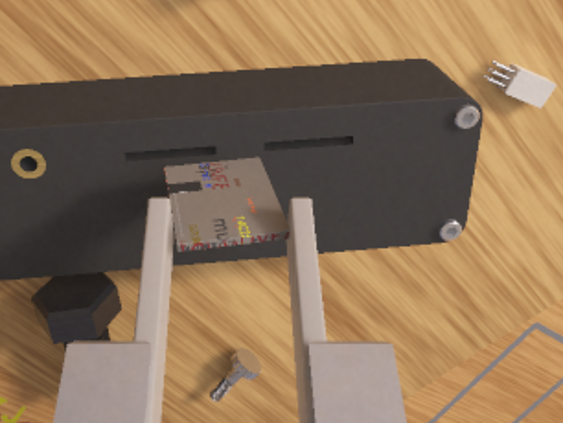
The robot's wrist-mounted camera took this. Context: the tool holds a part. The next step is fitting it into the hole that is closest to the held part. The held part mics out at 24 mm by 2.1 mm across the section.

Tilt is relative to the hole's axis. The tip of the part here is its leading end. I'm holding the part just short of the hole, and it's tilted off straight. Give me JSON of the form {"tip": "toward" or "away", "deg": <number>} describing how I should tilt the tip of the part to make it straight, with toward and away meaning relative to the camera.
{"tip": "away", "deg": 2}
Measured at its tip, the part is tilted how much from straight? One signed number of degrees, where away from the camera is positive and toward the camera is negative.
-2°
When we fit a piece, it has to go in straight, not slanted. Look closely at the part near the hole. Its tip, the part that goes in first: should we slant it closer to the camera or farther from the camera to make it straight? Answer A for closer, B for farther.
B
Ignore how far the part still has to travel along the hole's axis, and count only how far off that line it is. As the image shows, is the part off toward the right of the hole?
Yes
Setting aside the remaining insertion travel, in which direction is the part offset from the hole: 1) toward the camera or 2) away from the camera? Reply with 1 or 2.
1
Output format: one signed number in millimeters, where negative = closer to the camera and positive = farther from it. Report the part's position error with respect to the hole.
-2.2
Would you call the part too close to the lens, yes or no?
Yes
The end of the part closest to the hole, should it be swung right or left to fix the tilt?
It should be swung right.
